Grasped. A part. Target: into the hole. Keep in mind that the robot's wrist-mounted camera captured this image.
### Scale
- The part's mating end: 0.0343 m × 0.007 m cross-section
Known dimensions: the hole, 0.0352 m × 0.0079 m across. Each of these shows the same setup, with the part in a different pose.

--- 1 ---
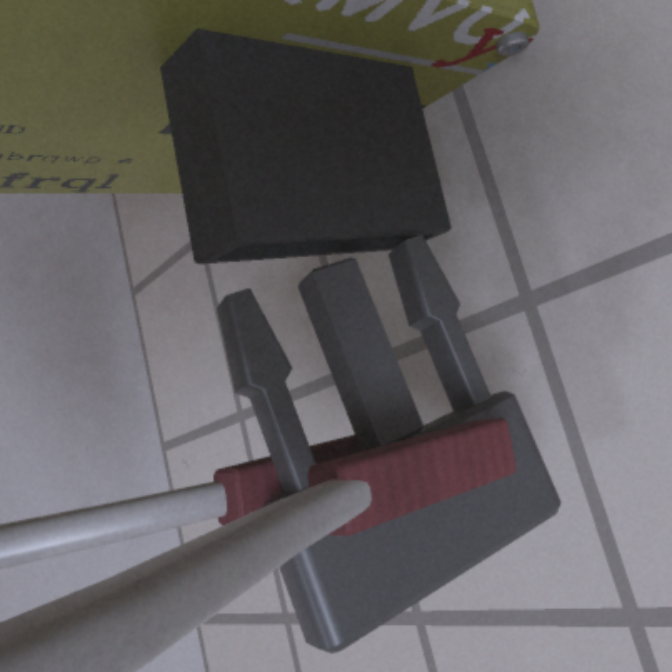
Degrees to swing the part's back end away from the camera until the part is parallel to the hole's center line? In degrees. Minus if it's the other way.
1.1

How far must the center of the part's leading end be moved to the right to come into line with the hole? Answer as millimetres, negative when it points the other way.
2.1

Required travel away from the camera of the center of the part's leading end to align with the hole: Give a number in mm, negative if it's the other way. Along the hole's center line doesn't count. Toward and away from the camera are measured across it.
2.5

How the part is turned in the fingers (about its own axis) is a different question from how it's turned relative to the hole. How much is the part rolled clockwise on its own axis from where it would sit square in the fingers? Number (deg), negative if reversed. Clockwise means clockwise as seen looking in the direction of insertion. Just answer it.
-14.8

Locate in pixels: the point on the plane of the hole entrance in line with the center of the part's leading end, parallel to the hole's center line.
(320, 246)

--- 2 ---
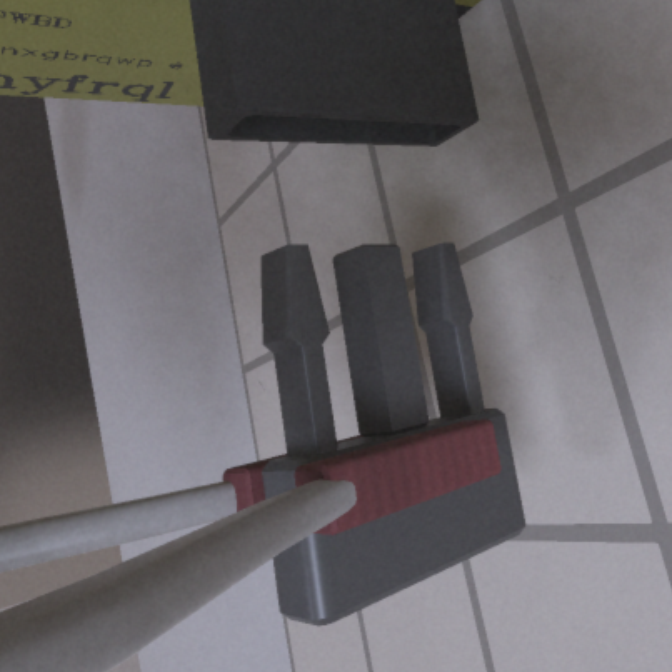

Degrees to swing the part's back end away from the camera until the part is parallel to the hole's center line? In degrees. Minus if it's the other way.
0.4

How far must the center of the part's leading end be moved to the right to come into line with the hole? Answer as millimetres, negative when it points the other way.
1.1

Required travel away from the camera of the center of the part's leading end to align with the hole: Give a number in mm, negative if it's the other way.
-1.9

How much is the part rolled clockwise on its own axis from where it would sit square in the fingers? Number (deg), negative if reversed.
0.0

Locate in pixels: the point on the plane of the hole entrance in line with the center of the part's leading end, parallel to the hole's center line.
(346, 136)

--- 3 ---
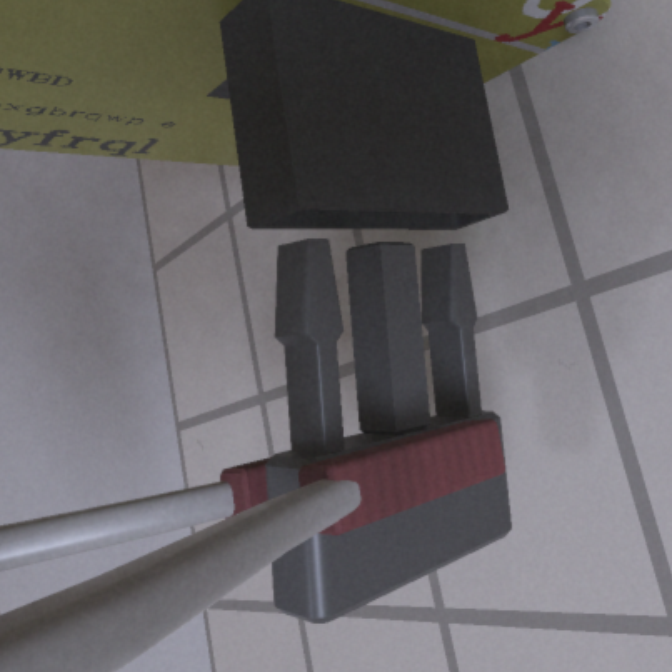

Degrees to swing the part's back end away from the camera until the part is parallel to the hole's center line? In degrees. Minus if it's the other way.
-3.2

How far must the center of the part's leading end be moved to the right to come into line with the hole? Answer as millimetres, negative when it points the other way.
2.1

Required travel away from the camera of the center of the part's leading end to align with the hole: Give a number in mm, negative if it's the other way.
-1.8

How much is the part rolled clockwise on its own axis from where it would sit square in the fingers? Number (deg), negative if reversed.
3.9

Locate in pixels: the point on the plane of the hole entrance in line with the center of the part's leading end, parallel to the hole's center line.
(376, 224)

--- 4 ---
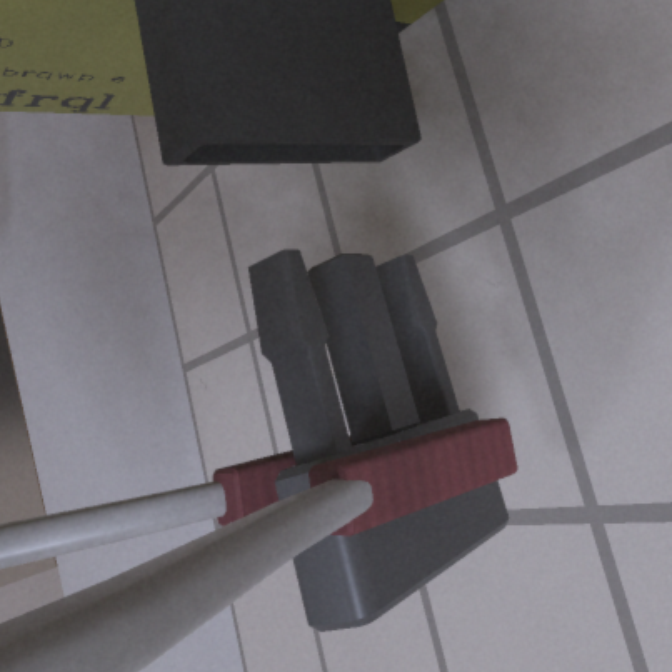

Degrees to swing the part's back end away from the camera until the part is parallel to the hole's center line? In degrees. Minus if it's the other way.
6.6

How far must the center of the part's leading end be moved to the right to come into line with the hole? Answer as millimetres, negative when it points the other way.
-2.2

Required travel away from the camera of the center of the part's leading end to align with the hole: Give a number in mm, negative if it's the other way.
2.1

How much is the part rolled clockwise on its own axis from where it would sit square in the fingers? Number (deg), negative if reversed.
14.4

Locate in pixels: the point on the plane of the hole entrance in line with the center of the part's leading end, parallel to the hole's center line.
(316, 146)

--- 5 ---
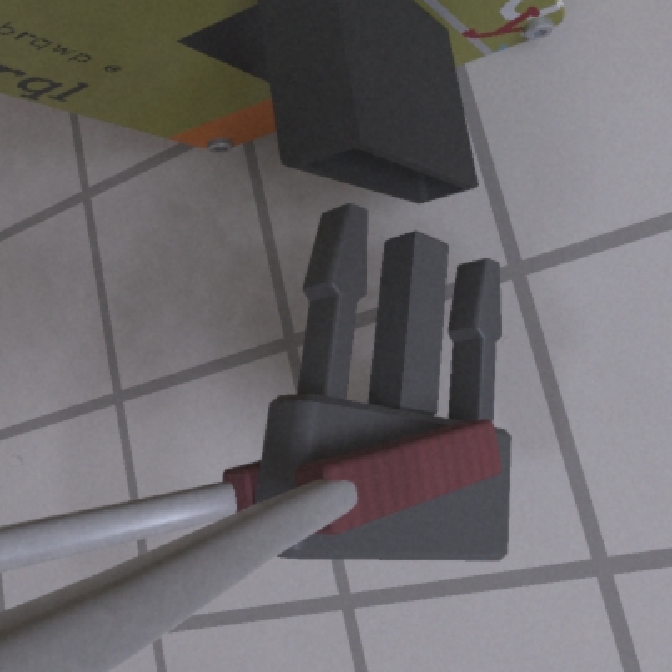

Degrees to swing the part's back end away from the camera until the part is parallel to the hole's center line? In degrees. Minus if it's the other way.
10.6

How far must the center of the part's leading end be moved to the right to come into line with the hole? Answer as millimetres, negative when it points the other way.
-1.6

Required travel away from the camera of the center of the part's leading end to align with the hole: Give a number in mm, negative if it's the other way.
-5.7

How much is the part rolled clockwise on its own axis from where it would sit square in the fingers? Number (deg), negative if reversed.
0.4

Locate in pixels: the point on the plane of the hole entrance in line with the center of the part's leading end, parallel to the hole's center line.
(407, 186)

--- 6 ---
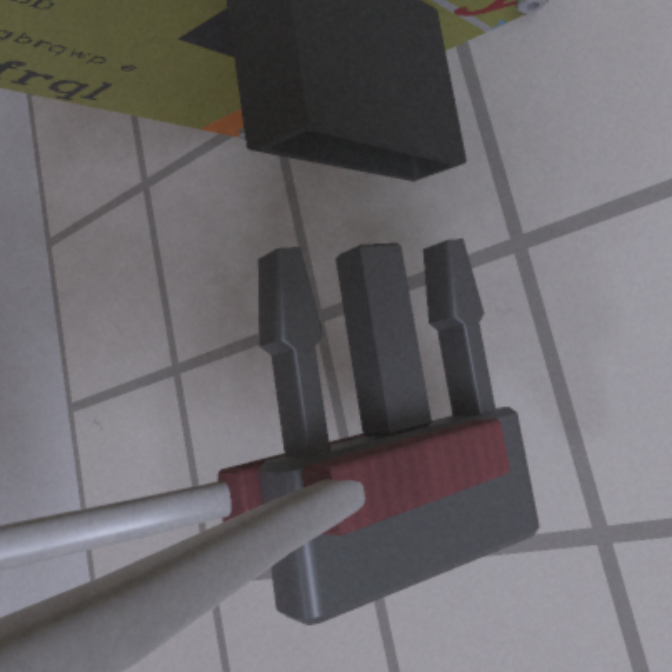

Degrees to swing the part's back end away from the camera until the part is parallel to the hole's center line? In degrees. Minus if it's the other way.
0.0

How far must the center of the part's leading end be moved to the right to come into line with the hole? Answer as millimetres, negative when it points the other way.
2.6

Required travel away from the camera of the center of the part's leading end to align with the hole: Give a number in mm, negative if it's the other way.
3.9

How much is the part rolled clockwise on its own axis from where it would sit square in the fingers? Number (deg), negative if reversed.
-8.0

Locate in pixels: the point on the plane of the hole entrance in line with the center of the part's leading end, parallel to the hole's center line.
(351, 152)

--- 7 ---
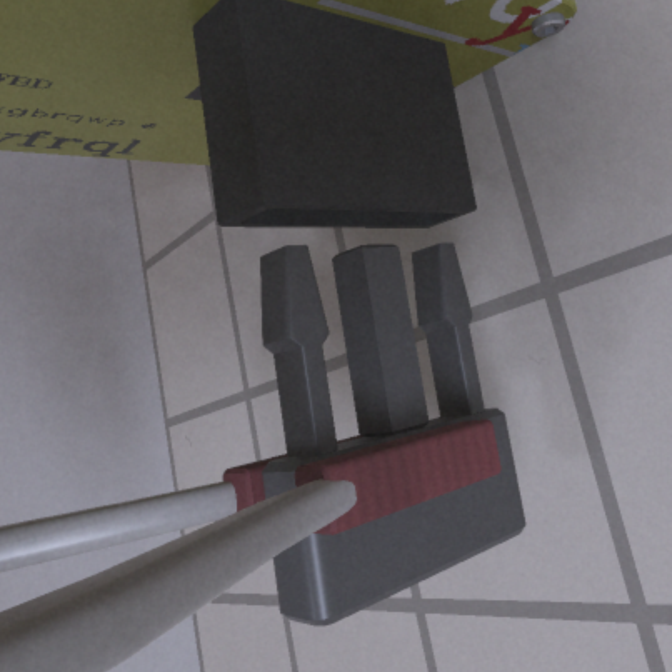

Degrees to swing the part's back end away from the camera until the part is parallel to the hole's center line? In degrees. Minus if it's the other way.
0.0

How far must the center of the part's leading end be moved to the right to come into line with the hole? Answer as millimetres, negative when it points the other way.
0.0

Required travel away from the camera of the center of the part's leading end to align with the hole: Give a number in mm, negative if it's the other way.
0.0

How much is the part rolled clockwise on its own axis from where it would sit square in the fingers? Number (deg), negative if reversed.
0.0

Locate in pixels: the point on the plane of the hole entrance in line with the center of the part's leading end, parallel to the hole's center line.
(359, 218)

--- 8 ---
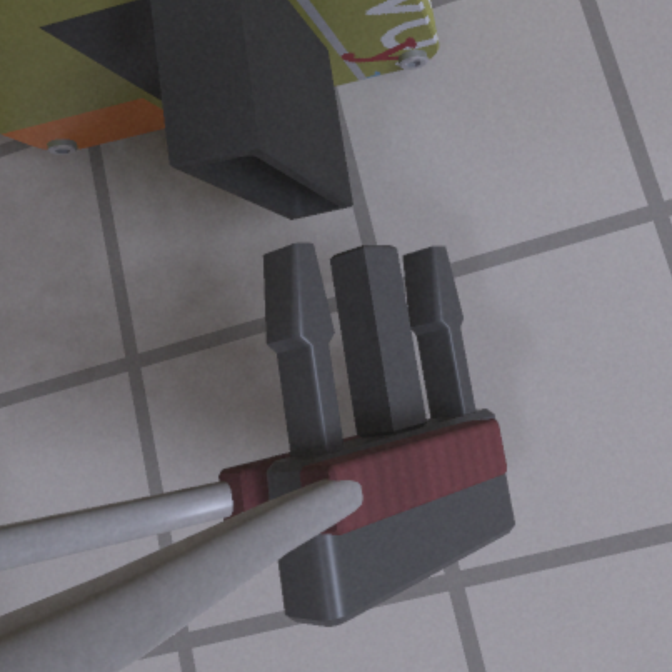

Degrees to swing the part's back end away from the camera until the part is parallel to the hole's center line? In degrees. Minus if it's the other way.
0.0

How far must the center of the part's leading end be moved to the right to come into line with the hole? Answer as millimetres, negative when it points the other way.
-10.7

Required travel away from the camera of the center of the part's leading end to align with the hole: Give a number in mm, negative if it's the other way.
-0.4

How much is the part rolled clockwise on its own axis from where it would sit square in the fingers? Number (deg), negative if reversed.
6.0

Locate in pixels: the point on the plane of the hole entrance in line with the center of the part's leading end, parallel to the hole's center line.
(351, 181)
